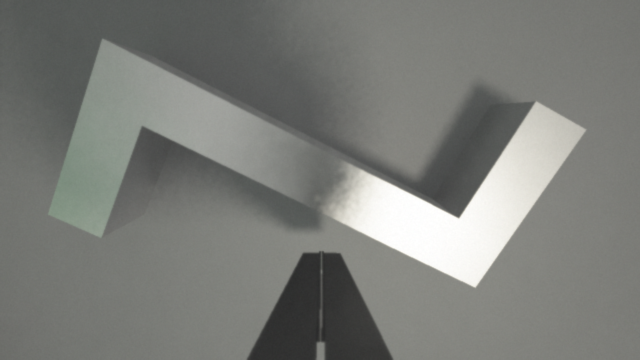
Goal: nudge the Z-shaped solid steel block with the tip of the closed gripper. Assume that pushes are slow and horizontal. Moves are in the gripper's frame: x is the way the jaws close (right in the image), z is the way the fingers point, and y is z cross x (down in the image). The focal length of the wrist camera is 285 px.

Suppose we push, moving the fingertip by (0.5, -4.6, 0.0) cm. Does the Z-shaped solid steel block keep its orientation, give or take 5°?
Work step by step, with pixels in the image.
The push goes from (321, 259) to (338, 136).
In the image, it goes mostly up.
The center of mass is at (307, 167). Projected to the push's height, it's at (306, 171).
The push's line passes right of the center of mass.
Pushing up, right of the center of mass, turns it counterclockwise.
Answer: No.
